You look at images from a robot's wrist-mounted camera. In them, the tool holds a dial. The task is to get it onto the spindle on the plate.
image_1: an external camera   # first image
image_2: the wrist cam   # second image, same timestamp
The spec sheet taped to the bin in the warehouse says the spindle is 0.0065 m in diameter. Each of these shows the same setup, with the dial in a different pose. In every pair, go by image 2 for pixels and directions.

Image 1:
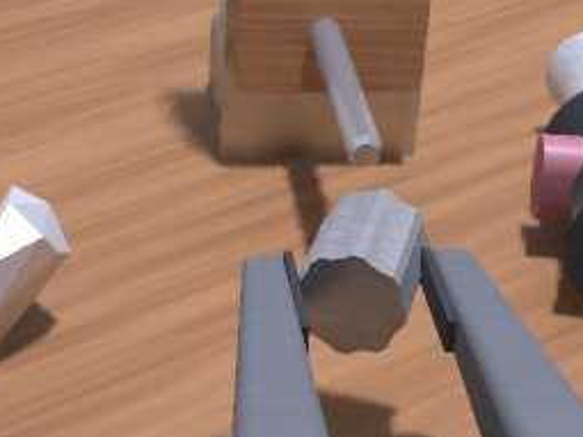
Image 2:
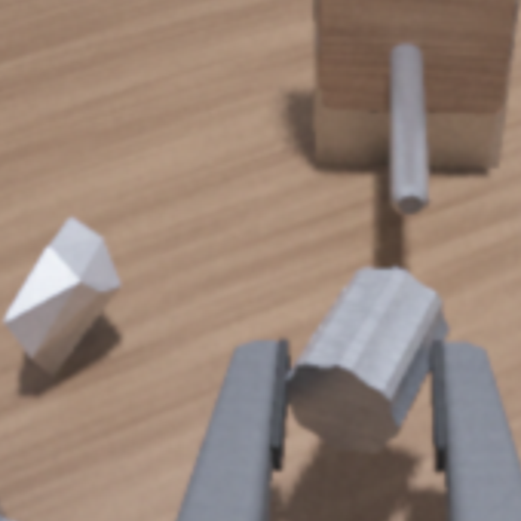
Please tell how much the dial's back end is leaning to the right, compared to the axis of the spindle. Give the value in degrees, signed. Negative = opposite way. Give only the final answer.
-21
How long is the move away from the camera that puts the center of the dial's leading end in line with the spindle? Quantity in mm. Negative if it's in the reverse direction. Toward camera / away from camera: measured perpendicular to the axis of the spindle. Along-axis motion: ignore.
+0.2
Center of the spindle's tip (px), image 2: [410, 204]

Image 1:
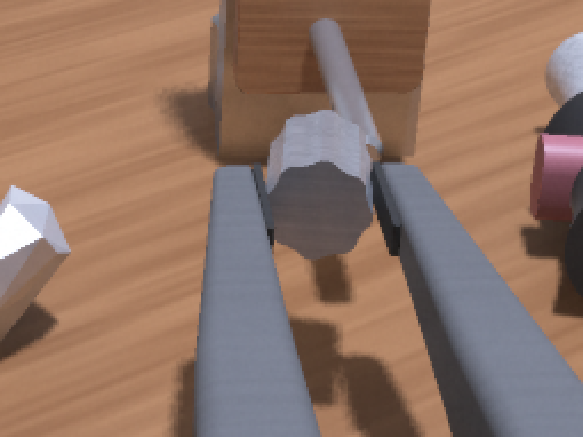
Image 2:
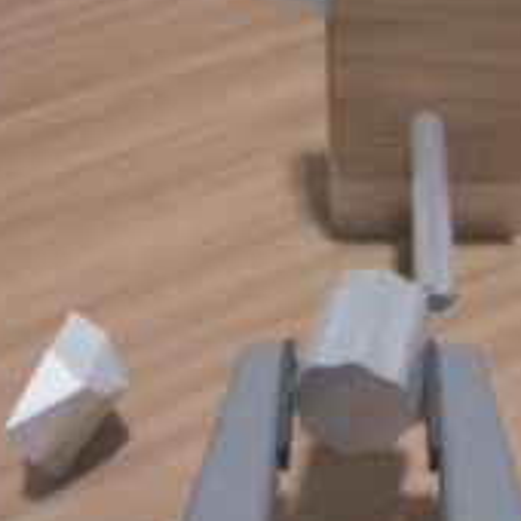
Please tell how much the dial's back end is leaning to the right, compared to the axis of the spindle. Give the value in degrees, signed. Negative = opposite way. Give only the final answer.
-10
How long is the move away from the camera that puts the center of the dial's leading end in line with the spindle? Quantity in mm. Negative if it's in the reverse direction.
+3.3
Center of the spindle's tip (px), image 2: [436, 303]

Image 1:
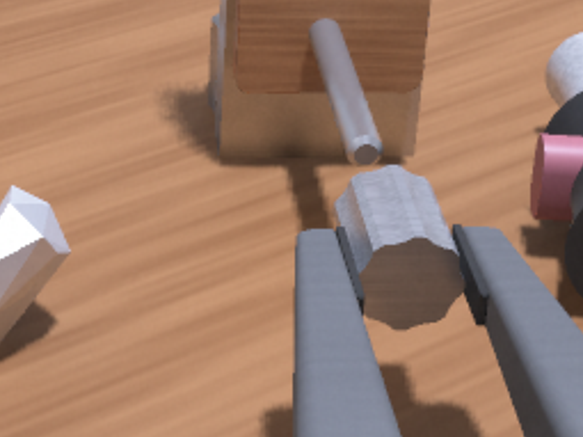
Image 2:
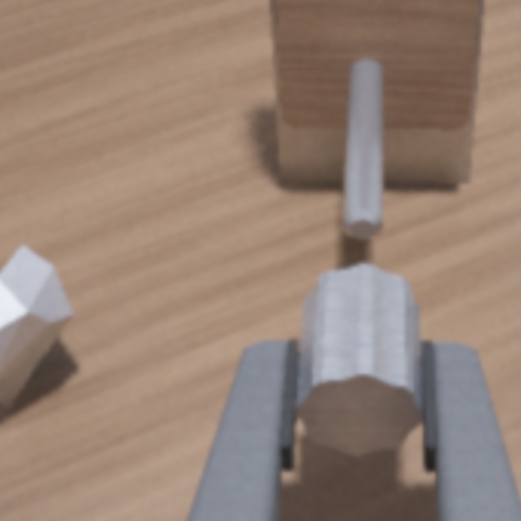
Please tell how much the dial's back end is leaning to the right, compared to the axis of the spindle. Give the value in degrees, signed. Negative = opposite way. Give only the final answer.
0
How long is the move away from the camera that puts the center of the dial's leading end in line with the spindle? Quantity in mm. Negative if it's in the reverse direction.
-0.1
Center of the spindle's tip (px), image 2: [362, 229]

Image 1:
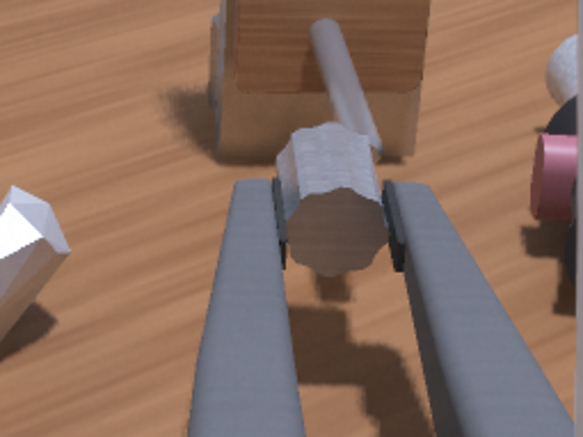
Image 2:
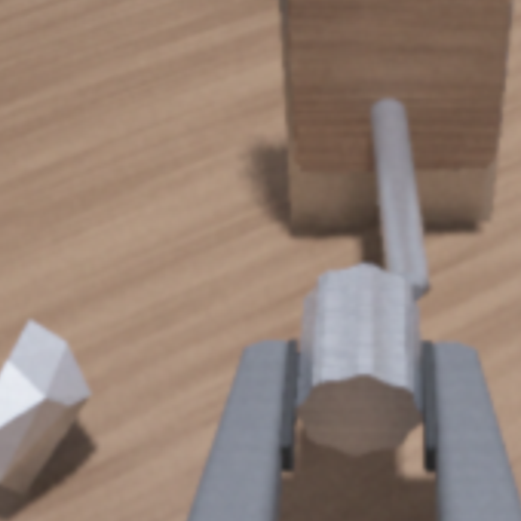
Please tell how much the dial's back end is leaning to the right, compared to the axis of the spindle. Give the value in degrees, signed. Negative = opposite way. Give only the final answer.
-4
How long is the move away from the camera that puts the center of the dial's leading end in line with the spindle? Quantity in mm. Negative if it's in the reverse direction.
-0.9
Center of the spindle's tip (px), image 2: [409, 293]
